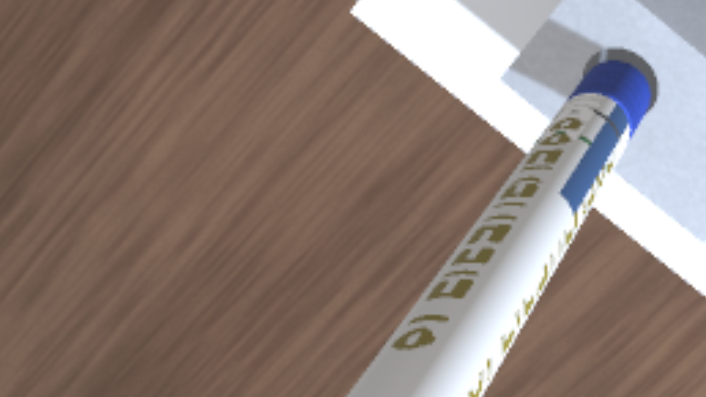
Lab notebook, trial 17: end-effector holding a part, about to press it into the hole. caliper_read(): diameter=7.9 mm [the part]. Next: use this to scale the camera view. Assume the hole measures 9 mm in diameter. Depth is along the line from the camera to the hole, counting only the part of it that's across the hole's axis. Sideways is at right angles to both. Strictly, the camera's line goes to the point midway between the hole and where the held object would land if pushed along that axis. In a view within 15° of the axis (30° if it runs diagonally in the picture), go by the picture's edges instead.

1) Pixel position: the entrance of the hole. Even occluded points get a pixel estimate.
[620, 84]
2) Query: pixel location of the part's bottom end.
[617, 91]
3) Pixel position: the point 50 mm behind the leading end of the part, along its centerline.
[502, 266]
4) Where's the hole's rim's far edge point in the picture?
[598, 110]
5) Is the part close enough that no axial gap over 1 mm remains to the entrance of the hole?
yes
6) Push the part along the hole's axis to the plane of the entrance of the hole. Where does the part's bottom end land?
[619, 89]
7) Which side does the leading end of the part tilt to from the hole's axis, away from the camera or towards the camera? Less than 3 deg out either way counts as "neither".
away
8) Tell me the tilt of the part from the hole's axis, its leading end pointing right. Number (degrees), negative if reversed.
-2
